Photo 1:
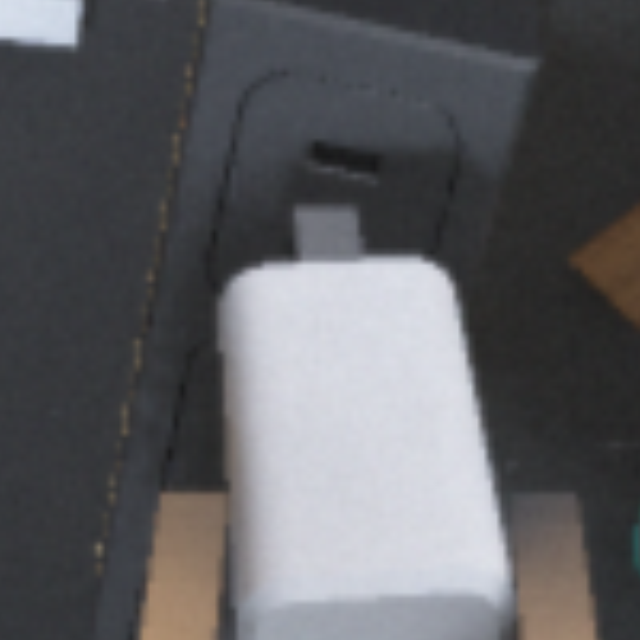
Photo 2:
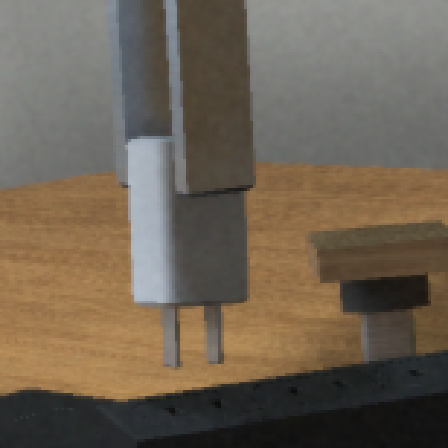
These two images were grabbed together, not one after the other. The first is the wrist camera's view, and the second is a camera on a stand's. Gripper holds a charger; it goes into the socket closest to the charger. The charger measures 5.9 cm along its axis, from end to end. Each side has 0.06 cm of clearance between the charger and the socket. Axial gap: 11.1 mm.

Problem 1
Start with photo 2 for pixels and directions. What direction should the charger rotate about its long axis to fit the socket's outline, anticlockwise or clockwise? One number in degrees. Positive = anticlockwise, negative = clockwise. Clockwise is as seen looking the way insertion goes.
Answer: -13
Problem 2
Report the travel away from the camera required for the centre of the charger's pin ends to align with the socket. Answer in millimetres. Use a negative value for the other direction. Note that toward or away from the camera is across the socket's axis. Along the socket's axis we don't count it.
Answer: 0.0
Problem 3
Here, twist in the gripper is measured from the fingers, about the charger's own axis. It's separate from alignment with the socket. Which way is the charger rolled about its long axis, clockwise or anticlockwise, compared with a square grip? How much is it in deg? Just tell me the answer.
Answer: 0 degrees
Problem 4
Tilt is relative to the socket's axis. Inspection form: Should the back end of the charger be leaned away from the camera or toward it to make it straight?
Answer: The back end should be leaned 10° toward the camera.
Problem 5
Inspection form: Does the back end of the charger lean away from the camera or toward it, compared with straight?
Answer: The back end leans 10° away from the camera.
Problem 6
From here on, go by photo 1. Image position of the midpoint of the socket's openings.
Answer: [331, 210]
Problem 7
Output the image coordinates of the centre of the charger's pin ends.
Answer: [325, 260]
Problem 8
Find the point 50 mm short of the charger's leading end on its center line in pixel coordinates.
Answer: [367, 609]
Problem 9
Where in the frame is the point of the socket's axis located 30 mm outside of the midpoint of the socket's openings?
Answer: [311, 358]
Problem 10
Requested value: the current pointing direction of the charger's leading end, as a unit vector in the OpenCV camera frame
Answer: [-0.09, -0.65, 0.76]
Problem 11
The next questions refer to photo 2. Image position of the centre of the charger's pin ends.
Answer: [193, 365]
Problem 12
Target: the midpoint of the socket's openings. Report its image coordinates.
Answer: [196, 406]
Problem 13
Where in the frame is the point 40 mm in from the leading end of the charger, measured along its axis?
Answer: [187, 210]
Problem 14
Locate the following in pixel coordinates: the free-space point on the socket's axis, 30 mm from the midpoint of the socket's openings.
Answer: [189, 294]
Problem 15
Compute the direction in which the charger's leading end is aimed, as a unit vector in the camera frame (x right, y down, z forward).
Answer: [0.04, 1.00, 0.07]
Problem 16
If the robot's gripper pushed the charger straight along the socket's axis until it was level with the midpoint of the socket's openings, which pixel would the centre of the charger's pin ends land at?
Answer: [196, 406]
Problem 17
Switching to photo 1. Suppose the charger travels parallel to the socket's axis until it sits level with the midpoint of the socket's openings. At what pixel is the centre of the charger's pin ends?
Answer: [332, 210]
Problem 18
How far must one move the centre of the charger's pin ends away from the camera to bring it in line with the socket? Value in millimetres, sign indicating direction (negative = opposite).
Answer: +0.1
